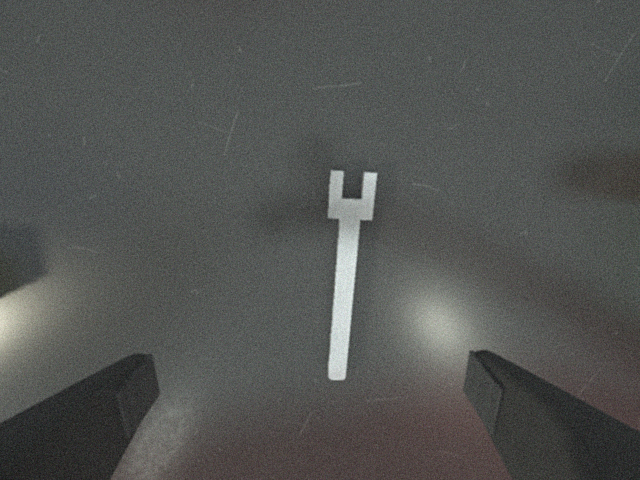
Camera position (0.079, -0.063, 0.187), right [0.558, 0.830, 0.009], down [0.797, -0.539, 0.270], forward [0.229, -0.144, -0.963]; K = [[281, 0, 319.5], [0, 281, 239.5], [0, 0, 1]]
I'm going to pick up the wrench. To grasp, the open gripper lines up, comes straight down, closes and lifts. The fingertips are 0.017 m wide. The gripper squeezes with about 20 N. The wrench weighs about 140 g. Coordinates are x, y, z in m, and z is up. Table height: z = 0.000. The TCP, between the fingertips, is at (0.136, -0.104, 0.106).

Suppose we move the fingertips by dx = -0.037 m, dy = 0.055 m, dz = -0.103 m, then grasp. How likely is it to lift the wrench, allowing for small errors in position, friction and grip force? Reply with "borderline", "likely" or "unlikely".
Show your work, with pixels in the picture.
Open fingertips: (270, 175) and (436, 174)
Their height above the table: 0.003 m
Way in: clear.
The fingers overlap it by 0.004 m from their tips.
Width at the pads: 0.028 m
Once gripped, the pads press on it head-on.
Weight: about 140 g
Center of mass: (344, 275), 0.067 m horizontally from the middle of where it's gripped
The pads can hold that.
Answer: likely

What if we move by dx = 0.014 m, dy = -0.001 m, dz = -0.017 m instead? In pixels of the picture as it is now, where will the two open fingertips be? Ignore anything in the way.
(200, 369) and (457, 367)

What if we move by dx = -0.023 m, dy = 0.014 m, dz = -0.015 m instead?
(163, 283) and (450, 281)

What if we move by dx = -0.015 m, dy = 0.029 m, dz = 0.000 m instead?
(194, 298) and (528, 295)

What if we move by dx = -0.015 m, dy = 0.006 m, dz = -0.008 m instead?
(152, 319) and (451, 316)

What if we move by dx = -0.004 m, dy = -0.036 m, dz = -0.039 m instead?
(139, 344) and (356, 342)

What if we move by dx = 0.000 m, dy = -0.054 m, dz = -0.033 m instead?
(111, 375) and (330, 373)

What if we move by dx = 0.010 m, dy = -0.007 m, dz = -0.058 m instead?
(217, 314) and (408, 312)

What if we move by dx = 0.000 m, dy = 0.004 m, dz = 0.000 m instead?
(165, 366) and (476, 363)
